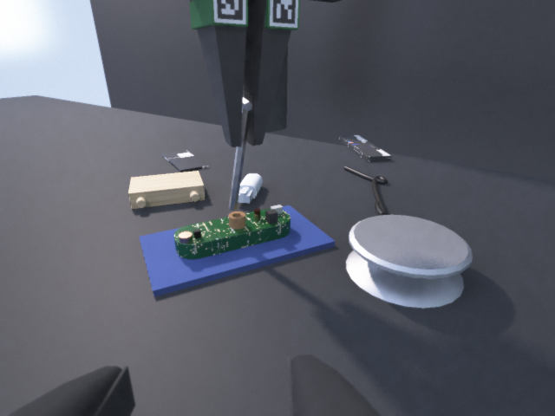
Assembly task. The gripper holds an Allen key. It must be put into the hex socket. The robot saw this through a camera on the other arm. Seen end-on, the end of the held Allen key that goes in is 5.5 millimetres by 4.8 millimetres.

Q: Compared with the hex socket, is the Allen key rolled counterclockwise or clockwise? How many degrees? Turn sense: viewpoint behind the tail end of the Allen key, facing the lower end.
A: Unclear from this view: somewhere between 7° clockwise and 48° counterclockwise. A closer look or another angle would help.
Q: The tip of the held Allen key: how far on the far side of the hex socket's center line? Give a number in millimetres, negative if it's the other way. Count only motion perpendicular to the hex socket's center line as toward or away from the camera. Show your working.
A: Lower end at [232, 209], hex socket at [236, 214]
Gap along the axis ≈ 2.9 mm
Pushed straight in, it lands at [232, 213]
Its miss has a component of 2.0 px away from the camera
Scale that way ≈ 0.66 px/mm
Offset = 2.0 / 0.66 = 3.0 mm
Answer: 3.0
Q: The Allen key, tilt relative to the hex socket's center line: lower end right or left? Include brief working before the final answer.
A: Lower end at [232, 209]
50 mm back along its center line: [242, 135]
If it were straight, that would be at [228, 133]
The difference has a component of 14.4 px right
At about 1.7 px/mm, that's 14.4 / 1.7 = 8.5 mm
Its tail end leans asin(8.5 / 50) = 10° that way, so its lower end points left
Answer: Left
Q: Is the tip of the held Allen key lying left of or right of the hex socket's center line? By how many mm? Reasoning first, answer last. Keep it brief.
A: Lower end at [232, 209], hex socket at [236, 214]
Gap along the axis ≈ 2.9 mm
Pushed straight in, it lands at [232, 213]
Its miss has a component of 4.0 px left
Scale that way ≈ 1.53 px/mm
Offset = 4.0 / 1.53 = 2.6 mm
Answer: 2.6 mm left
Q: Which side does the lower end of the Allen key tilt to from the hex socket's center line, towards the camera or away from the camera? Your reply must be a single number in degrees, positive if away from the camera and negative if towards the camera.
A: 4
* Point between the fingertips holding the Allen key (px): [244, 144]
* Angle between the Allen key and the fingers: 9°
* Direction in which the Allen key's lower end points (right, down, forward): [-0.18, 0.88, 0.45]
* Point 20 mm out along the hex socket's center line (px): [235, 186]
